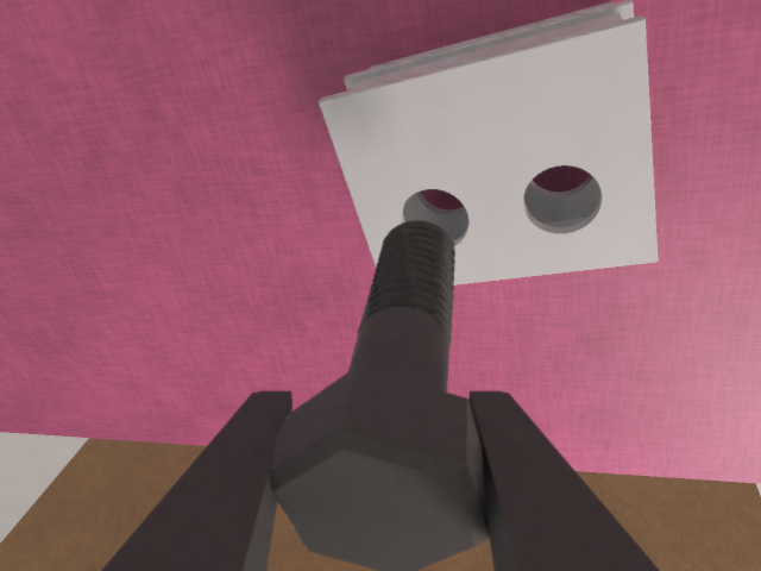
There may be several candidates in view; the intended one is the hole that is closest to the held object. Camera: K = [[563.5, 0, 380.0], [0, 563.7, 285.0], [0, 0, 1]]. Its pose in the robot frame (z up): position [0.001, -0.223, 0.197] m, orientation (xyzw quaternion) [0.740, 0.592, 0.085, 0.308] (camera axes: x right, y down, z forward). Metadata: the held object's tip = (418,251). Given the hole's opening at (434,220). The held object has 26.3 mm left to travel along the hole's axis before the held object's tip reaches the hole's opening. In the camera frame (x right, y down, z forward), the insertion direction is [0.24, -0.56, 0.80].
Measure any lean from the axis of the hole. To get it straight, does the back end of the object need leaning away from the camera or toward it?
Away from the camera

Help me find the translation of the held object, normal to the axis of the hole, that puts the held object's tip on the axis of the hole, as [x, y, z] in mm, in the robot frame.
[4.4, -1.2, 0.0]

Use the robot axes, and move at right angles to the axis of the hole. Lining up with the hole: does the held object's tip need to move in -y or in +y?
-y

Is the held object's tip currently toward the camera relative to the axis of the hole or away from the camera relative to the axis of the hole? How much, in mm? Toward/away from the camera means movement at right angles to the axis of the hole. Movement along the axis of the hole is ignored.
4.4 mm toward

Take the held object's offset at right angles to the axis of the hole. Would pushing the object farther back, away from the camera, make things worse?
No

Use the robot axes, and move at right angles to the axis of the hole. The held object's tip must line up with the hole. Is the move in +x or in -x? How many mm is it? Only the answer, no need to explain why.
4.4 mm +x

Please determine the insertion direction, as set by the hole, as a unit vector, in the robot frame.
[0.00, 0.00, -1.00]

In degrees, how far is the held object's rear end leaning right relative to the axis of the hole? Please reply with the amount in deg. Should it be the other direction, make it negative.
6

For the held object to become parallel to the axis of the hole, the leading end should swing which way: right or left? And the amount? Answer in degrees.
6° right

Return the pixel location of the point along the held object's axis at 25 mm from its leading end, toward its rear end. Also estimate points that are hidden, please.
(409,308)

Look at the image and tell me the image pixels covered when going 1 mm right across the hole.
3.3

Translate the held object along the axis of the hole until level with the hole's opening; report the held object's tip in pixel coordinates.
(434,207)

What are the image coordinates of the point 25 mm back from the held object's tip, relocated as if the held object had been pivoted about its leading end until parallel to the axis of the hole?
(398,307)
